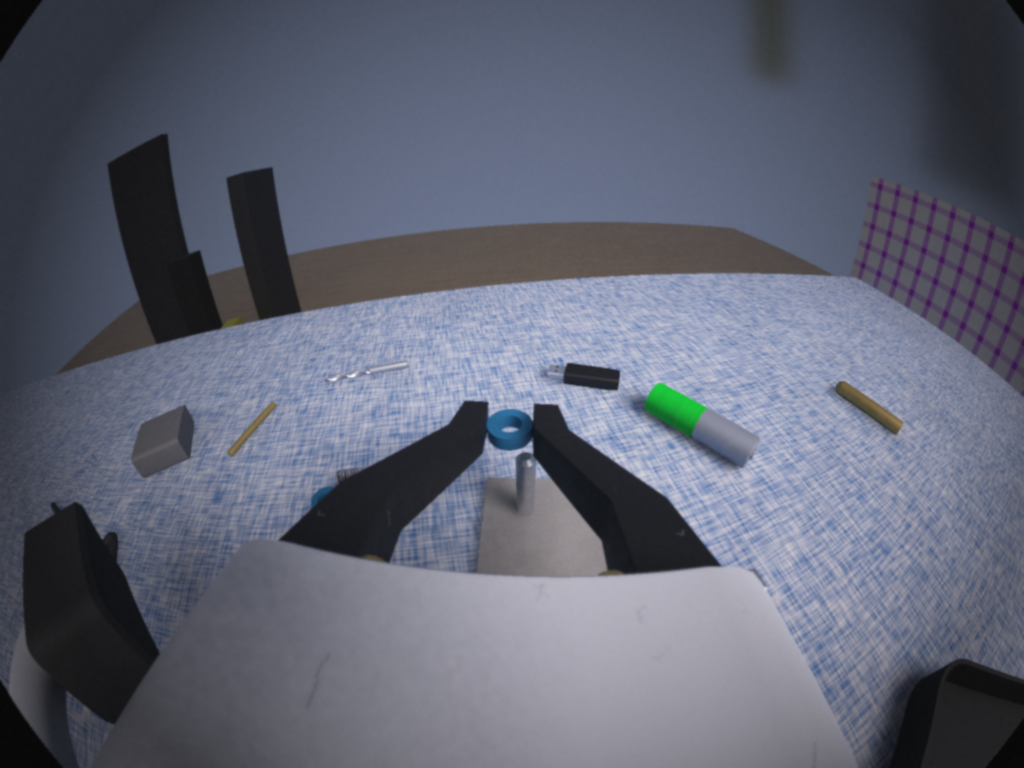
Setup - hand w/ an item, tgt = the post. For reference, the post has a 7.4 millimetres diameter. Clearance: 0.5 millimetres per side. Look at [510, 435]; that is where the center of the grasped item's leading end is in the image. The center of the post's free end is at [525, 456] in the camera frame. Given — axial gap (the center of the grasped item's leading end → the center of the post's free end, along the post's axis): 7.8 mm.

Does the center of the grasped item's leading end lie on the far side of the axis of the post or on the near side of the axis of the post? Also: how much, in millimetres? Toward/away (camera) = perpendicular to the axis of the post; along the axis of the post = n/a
2.7 mm to the far side

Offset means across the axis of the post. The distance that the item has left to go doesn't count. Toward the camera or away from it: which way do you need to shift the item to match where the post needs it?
Toward

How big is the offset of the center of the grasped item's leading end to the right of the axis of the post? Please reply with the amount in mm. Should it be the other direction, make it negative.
-5.3

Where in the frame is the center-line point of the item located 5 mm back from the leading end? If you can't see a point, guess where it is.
[509, 424]

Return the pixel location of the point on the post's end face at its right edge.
[531, 456]

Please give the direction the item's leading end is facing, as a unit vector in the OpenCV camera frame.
[0.00, 0.83, 0.56]

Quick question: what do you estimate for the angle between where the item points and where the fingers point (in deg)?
74

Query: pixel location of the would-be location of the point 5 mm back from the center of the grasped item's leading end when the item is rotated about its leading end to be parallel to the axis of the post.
[509, 424]

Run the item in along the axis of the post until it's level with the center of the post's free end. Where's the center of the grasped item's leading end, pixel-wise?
[510, 451]
